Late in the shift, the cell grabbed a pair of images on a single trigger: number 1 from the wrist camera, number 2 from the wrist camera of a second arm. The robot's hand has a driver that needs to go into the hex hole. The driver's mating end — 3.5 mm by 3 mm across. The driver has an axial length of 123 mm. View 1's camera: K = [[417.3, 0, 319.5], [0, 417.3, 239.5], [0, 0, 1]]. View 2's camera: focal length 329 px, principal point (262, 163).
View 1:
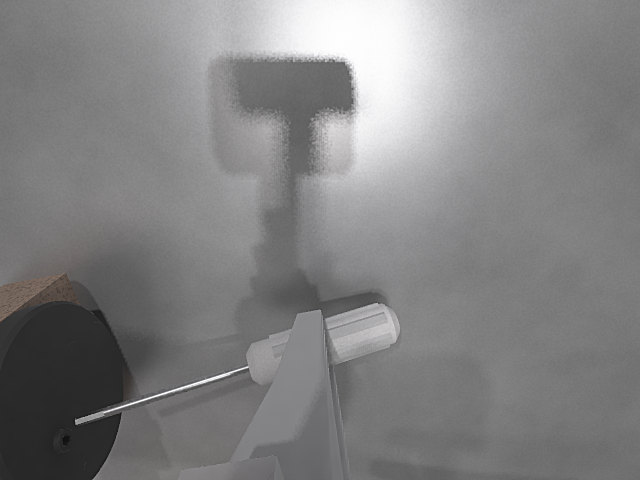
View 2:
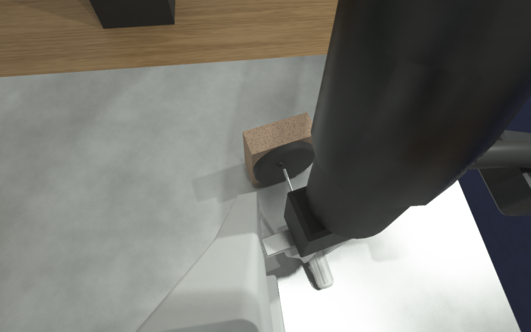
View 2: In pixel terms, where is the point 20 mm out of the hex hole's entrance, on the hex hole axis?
(287, 182)
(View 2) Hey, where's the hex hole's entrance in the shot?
(280, 166)
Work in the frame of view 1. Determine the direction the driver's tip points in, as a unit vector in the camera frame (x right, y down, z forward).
[-0.95, 0.26, -0.16]
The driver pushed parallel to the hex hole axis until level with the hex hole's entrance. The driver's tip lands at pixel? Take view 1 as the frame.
(70, 422)
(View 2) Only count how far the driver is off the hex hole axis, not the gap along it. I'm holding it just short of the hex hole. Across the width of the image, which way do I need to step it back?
To the left.
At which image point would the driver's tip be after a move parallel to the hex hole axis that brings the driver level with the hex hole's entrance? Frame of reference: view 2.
(283, 167)
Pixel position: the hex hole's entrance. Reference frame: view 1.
(66, 440)
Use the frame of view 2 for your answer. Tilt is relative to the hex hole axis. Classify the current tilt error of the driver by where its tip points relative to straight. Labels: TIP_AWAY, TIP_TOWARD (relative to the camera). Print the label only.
TIP_TOWARD
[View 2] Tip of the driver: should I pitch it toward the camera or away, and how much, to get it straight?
Away, 14°
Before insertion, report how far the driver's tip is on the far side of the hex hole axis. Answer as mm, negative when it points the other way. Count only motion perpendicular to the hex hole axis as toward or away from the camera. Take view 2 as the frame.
5
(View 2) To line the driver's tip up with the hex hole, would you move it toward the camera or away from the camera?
Toward
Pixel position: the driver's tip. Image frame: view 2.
(283, 169)
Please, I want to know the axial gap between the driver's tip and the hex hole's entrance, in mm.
2
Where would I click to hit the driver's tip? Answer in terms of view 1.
(76, 421)
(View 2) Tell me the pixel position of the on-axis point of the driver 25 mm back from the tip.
(292, 191)
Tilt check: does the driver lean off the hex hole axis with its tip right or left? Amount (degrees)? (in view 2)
4° right
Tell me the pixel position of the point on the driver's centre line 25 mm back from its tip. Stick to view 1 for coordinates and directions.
(147, 399)
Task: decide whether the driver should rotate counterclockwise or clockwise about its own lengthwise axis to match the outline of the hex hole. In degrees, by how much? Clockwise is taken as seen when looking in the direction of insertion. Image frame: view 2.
Unclear from this view: somewhere between 11° clockwise and 21° counterclockwise. I'd look again from closer, or from another side.
